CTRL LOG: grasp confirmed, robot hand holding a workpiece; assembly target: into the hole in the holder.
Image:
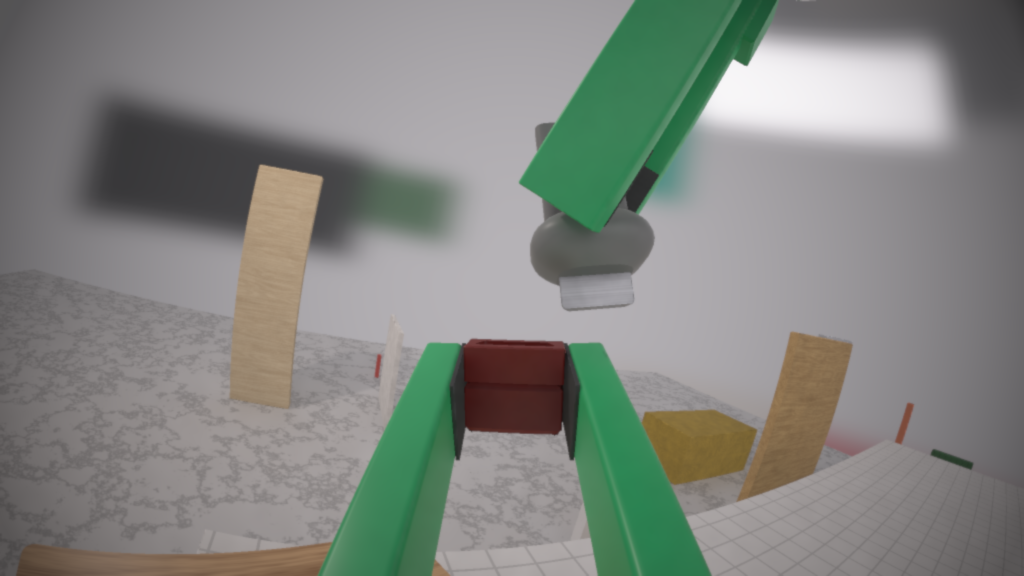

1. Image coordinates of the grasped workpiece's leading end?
x=597, y=307
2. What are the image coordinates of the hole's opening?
x=515, y=343
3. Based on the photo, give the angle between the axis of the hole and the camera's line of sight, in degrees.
78.4
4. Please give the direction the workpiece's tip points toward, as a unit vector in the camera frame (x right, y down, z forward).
[0.06, 0.96, -0.28]
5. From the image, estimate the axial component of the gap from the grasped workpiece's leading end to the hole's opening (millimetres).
10
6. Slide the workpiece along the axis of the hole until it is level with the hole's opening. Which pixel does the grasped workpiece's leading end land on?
x=596, y=343
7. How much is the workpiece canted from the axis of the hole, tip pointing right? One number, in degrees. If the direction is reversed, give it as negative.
6.4
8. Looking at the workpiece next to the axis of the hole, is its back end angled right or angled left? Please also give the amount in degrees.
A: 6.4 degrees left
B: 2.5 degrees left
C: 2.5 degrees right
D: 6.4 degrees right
A
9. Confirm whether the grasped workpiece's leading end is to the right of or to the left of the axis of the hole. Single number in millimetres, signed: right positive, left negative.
21
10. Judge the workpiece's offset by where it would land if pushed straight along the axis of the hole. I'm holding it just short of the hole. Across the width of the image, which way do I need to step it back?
To the left.
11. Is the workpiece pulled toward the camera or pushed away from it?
pushed
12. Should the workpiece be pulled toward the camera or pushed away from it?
pulled
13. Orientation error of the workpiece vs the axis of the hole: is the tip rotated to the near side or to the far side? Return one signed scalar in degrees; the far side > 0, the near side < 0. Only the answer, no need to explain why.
-19.2
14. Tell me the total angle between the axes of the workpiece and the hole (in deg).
20.2
